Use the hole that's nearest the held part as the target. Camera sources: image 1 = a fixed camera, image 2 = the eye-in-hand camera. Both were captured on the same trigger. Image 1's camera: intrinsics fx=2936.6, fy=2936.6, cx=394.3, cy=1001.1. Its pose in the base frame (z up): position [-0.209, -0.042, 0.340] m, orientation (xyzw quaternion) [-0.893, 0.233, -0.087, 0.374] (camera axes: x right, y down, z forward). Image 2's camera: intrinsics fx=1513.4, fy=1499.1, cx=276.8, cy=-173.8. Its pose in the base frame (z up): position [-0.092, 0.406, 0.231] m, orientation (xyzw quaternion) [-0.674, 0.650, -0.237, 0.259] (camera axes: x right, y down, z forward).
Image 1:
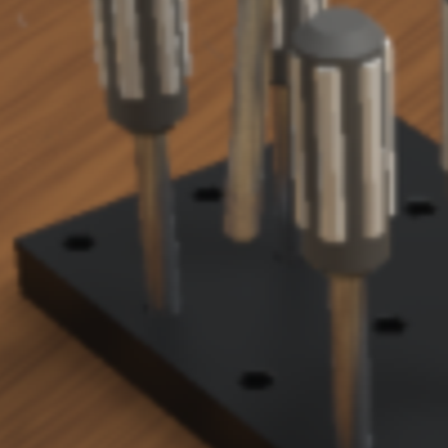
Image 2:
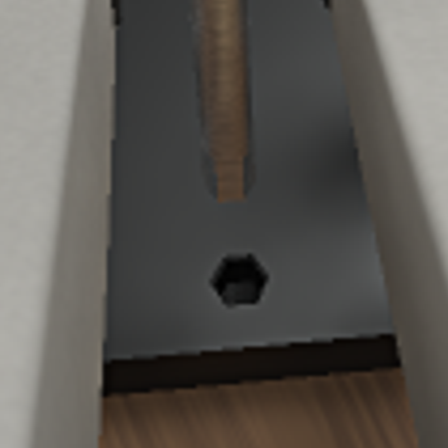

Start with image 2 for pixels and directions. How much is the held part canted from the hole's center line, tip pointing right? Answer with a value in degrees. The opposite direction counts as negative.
-1
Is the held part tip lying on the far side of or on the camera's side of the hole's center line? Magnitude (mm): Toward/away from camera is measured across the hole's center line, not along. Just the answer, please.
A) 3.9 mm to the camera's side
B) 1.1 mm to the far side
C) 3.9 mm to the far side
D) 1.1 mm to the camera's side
D
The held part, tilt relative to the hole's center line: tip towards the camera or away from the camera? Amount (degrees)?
towards, 7°
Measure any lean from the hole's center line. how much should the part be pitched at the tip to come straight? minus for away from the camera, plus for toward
-7°
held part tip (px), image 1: (241, 234)
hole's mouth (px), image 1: (255, 378)
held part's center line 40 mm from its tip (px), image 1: (254, 34)
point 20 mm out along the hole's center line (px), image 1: (250, 290)
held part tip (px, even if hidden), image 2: (230, 184)
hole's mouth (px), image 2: (239, 279)
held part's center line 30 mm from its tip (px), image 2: (221, 38)
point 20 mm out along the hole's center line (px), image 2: (234, 219)
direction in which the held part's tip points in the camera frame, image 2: [0.02, 0.75, 0.66]
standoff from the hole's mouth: 32.6 mm
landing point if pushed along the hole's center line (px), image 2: (239, 287)
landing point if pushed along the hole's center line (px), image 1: (250, 379)
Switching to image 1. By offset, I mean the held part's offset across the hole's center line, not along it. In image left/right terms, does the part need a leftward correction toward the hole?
No
